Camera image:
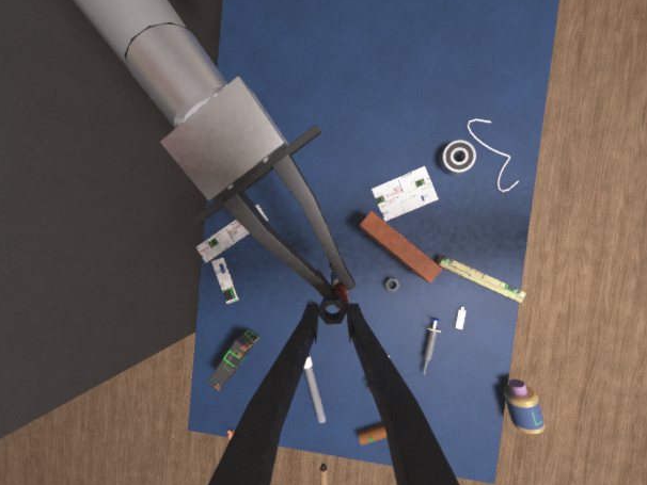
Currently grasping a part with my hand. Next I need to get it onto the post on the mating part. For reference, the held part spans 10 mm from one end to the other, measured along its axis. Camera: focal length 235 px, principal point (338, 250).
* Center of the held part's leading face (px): (332, 306)
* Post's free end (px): (341, 303)
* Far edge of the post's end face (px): (341, 309)
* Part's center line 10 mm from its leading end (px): (332, 312)
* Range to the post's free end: 20.0 cm
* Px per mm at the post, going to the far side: 1.1
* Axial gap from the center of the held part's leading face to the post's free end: 10.8 mm
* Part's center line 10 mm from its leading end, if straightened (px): (332, 312)
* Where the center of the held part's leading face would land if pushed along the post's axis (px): (332, 299)
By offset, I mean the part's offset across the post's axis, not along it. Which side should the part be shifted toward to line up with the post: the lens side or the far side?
the far side
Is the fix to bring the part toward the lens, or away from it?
Away from the lens, 4.2 mm.
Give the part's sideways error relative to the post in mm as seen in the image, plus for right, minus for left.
-7.2 mm
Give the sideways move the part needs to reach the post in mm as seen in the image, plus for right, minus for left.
+7.2 mm
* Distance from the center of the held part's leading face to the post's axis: 8.3 mm
